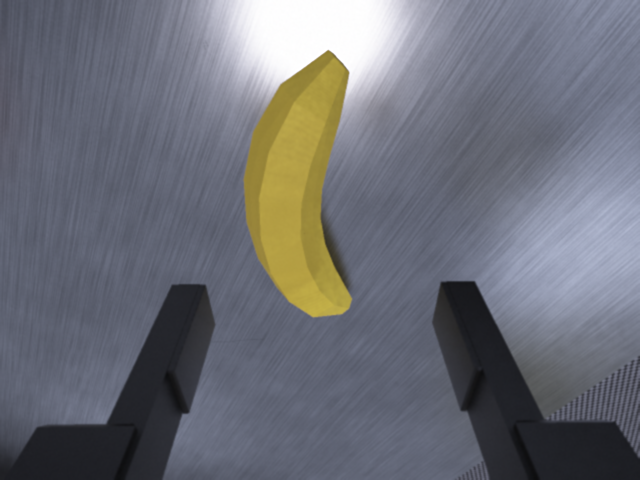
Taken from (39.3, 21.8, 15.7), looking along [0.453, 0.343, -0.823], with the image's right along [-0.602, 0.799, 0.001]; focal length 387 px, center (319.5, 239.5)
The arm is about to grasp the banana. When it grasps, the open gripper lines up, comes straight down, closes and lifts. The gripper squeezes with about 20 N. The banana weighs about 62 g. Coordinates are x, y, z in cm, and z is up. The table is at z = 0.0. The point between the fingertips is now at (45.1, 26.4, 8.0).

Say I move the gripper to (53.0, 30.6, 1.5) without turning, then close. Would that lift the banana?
No.
